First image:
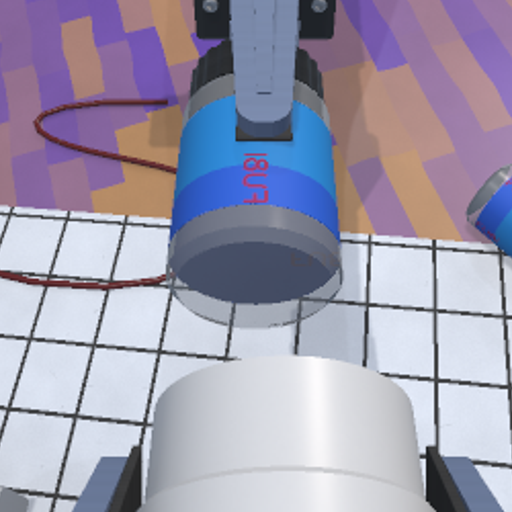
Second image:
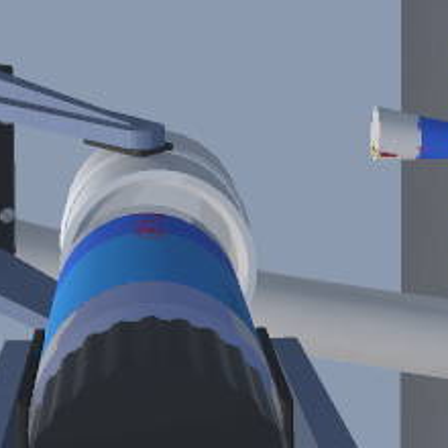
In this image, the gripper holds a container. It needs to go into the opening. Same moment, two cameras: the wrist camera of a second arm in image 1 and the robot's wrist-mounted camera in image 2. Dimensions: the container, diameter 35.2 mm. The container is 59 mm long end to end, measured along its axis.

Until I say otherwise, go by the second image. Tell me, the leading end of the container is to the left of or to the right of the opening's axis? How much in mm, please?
3 mm left
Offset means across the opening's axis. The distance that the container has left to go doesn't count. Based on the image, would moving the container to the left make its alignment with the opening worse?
Yes
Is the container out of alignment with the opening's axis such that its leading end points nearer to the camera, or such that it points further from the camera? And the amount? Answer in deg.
0.0°
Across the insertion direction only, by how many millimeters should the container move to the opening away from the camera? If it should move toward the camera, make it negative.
+6 mm
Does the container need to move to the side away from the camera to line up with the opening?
Yes
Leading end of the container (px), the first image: (254, 288)
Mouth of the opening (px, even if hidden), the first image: (283, 418)
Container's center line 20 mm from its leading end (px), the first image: (255, 207)
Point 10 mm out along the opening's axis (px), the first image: (282, 364)
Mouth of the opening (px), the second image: (158, 268)
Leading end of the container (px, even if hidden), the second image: (147, 290)
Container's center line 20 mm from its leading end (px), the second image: (150, 341)
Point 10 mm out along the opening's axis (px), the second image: (160, 287)
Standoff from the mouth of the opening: 24 mm
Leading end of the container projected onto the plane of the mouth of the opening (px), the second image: (144, 245)
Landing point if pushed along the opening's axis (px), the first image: (252, 410)
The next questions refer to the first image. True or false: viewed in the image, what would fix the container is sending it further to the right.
True
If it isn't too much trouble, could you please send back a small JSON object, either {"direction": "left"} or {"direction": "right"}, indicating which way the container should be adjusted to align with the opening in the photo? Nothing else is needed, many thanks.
{"direction": "right"}
